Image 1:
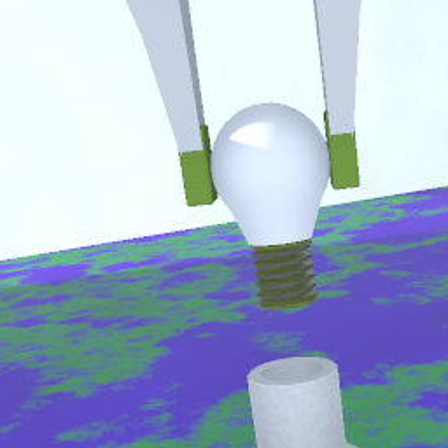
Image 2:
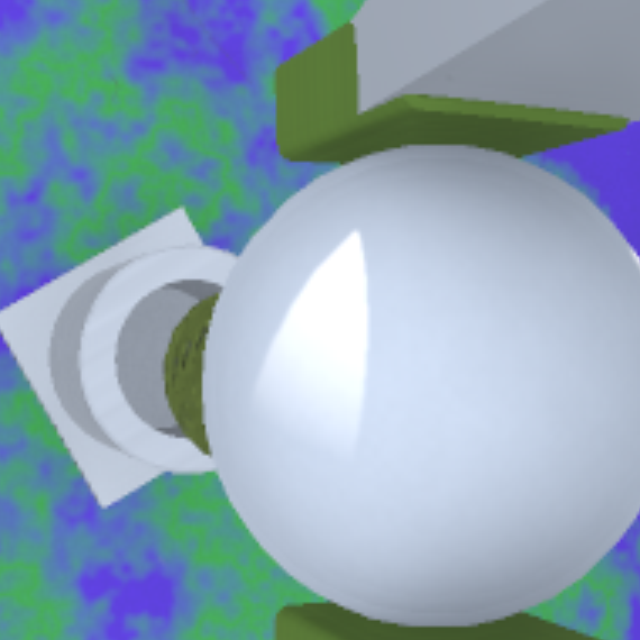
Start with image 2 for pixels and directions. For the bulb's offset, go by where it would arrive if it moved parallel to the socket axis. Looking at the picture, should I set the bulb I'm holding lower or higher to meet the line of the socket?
higher

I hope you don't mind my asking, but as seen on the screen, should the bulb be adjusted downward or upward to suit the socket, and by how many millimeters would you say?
Upward, 1.3 mm

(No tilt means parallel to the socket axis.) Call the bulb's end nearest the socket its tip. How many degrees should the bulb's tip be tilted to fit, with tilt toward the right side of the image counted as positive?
3°

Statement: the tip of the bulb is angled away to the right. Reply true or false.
false

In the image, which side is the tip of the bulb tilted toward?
Left
